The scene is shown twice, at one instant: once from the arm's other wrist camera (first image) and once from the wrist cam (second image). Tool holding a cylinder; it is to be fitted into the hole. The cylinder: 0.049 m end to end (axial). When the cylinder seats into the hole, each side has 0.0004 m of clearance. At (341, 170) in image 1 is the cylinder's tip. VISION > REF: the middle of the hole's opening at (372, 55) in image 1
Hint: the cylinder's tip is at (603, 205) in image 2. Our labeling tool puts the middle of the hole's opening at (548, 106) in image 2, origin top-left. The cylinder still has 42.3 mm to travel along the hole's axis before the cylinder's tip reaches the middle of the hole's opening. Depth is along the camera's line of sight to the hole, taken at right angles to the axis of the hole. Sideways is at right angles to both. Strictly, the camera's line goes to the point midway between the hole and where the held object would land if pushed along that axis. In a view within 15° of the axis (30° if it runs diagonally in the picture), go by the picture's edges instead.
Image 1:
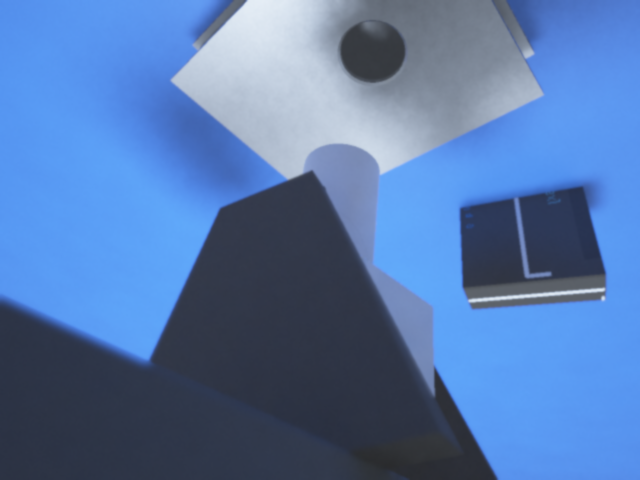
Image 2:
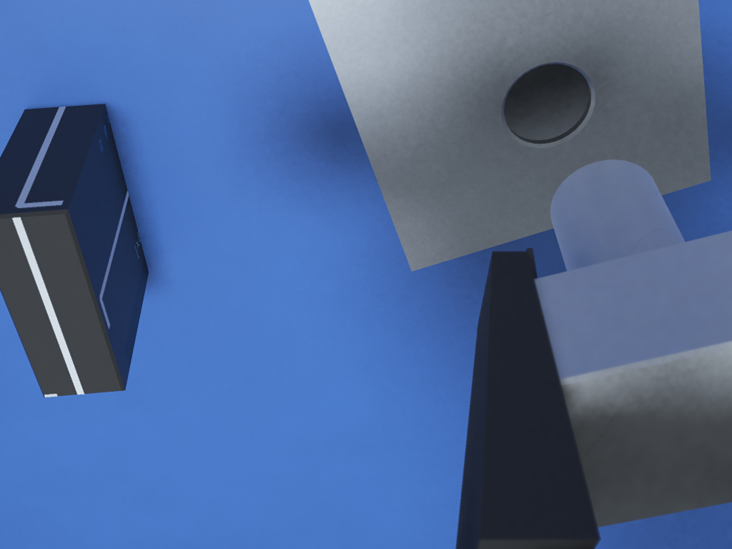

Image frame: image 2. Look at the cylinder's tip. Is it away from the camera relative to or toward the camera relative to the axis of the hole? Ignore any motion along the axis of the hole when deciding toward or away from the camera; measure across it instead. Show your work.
Image 2: tip at (603, 205), hole at (548, 106)
Image 1: tip at (341, 170), hole at (372, 55)
Let g be the gap along the axis, d the offset away from image 2's camera, and s the offset to the right in image 2
s ≈ 0.4 mm
In image 2 it looks 18.4 mm out along the axis: 0.53 g + 0.85 d = 18.4
In image 1 it looks 24.8 mm out along the axis: 0.51 g - 0.74 d - 0.44 s = 24.8
Solving: g = 42.2 mm, d = -4.7 mm
Answer: Toward
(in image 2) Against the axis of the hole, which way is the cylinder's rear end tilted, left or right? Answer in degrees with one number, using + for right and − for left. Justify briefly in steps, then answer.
Tip at (603, 205)
30 mm back along its center line: (654, 330)
If it were straight, that would be at (670, 329)
The difference has a component of 14.9 px left
At about 7.71 px/mm, that's 14.9 / 7.71 = 1.9 mm
Its rear end leans asin(1.9 / 30) = 4° that way, so its tip points right
Answer: -4
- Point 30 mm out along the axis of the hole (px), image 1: (360, 124)
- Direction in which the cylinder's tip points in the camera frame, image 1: [0.13, -0.84, 0.53]
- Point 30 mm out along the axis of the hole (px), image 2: (590, 185)
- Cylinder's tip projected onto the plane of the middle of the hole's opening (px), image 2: (540, 88)
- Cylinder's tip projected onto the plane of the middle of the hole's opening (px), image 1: (360, 66)
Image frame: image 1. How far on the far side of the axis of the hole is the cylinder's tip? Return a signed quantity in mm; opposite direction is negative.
+3.8
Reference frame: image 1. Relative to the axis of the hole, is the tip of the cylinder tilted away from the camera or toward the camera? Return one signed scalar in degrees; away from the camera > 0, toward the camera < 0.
-4
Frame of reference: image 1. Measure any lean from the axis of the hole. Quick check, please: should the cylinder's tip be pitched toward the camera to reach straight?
No
